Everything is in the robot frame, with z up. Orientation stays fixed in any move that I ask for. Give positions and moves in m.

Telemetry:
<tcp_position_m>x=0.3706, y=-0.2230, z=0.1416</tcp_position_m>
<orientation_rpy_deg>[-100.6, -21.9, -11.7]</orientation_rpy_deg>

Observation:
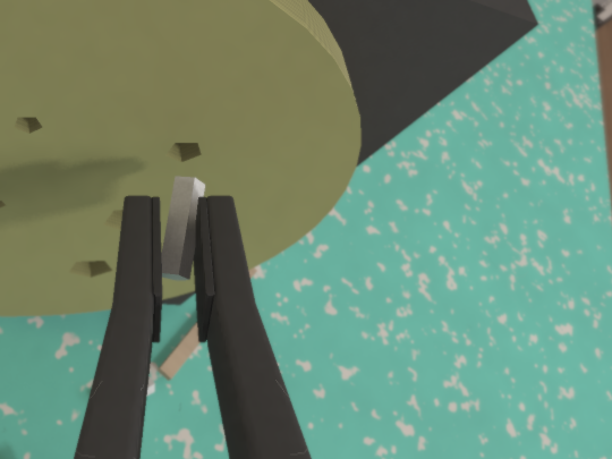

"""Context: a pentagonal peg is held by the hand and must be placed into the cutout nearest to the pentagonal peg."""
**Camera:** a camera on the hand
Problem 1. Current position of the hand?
x=0.3706, y=-0.2230, z=0.1416
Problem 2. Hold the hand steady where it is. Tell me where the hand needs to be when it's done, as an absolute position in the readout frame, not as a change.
x=0.3706, y=-0.2230, z=0.1416
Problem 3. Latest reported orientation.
[-100.6, -21.9, -11.7]
